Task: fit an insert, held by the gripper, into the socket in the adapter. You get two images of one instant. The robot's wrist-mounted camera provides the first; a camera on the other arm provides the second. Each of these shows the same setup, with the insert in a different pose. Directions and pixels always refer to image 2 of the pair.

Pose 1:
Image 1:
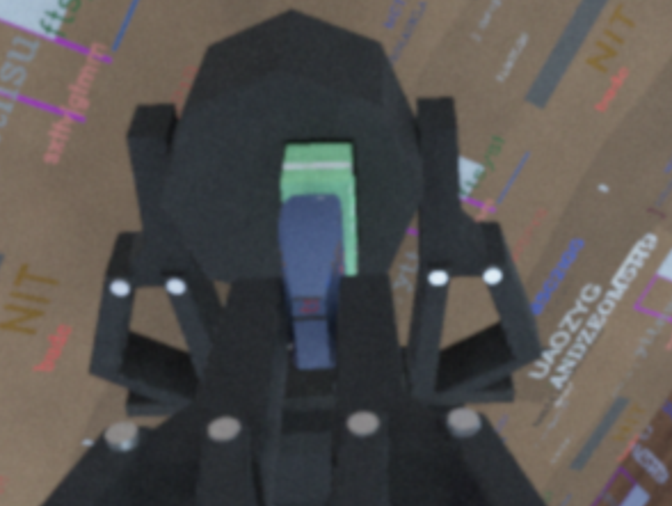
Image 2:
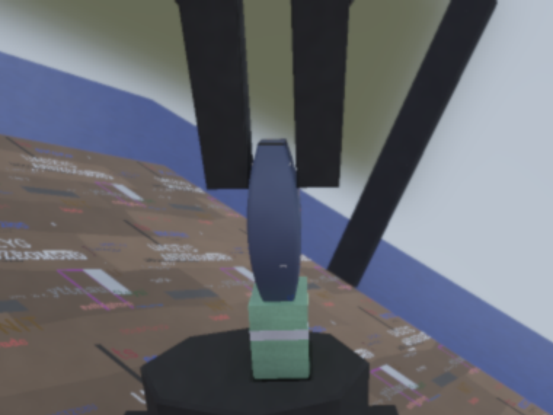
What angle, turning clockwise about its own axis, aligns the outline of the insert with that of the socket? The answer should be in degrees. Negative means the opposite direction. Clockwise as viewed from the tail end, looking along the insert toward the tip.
0

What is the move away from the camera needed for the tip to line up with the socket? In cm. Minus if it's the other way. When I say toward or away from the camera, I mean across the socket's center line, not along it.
0.00

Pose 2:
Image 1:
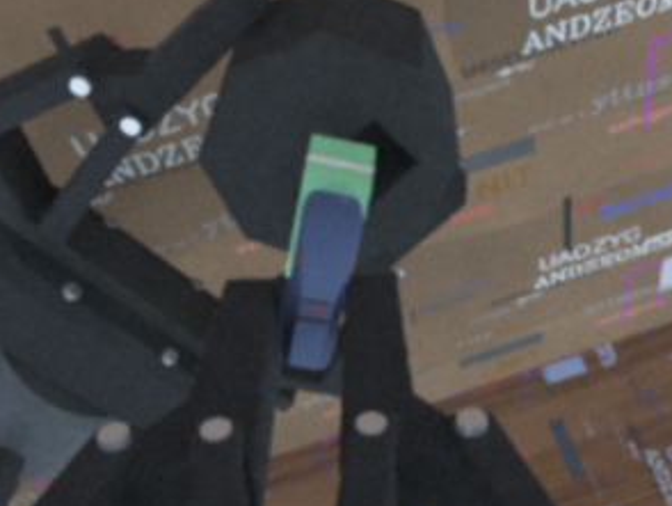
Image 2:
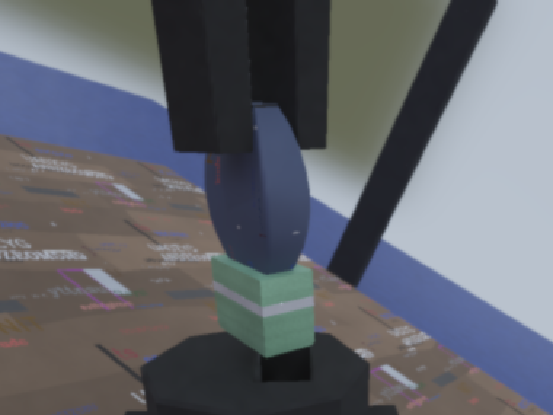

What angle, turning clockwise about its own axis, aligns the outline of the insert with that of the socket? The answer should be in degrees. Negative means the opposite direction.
32

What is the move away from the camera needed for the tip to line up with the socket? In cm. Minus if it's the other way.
0.19
